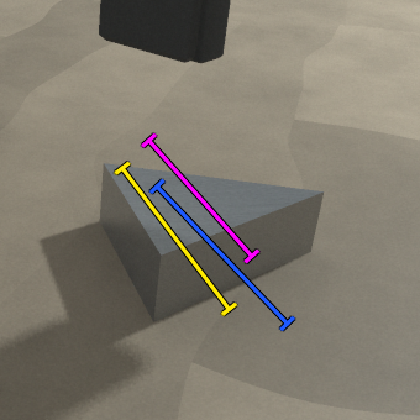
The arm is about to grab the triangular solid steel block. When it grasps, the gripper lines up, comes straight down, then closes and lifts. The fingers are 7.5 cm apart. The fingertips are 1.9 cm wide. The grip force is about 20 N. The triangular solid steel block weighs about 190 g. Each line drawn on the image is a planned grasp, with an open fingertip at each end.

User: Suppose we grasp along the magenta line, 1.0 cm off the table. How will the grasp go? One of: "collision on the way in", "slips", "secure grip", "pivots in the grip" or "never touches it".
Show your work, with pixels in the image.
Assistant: Open fingertips: (148, 140) and (251, 256)
Way in: a finger hits the triangular solid steel block at (221, 232).
Answer: collision on the way in
